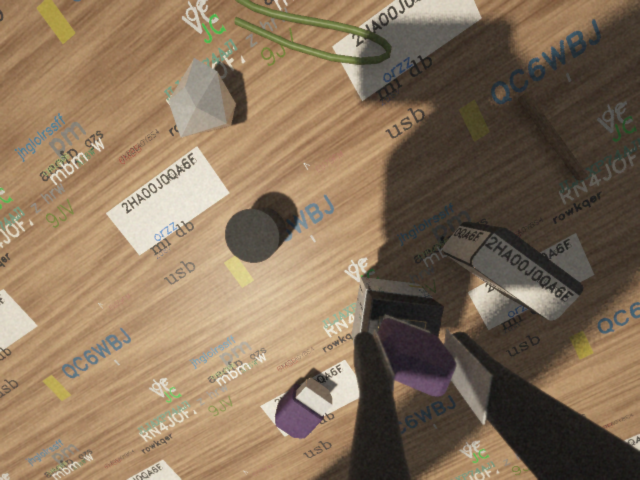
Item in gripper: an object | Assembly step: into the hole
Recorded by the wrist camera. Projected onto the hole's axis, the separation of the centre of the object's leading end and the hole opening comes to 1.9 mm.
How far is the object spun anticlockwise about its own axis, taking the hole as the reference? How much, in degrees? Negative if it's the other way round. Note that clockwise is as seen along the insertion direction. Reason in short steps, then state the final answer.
Across its leading end, its midline runs from (380, 324) to (424, 341)
Matched to the hole, that would run from (379, 328) to (426, 337)
So it's rolled about 12° clockwise
=> -12
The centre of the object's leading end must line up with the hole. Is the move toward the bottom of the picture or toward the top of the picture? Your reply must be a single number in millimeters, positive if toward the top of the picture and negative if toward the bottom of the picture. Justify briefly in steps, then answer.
Leading end at (402, 332), hole at (401, 331)
Gap along the axis ≈ 1.9 mm
Pushed straight in, it lands at (401, 331)
Its miss has a component of 0.0 px toward the top of the picture
Scale that way ≈ 1.99 px/mm
Offset = 0.0 / 1.99 = 0.0 mm
=> 0.0
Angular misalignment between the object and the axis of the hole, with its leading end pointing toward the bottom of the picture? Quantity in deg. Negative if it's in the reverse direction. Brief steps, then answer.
Leading end at (402, 332)
30 mm back along its center line: (414, 364)
If it were straight, that would be at (428, 368)
The difference has a component of 2.7 px toward the top of the picture
At about 2.64 px/mm, that's 2.7 / 2.64 = 1.0 mm
Its back end leans asin(1.0 / 30) = 2° that way, so its leading end points toward the bottom of the picture
=> 2
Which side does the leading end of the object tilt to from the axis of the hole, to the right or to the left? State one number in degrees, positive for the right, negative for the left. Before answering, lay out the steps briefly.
Leading end at (402, 332)
30 mm back along its center line: (414, 364)
If it were straight, that would be at (428, 368)
The difference has a component of 13.6 px to the left
At about 2.79 px/mm, that's 13.6 / 2.79 = 4.9 mm
Its back end leans asin(4.9 / 30) = 9° that way, so its leading end points to the right
=> 9
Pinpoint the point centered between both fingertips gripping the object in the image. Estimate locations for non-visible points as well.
(409, 348)
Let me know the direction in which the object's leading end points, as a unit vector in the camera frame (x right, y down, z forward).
[0.17, -0.07, 0.98]
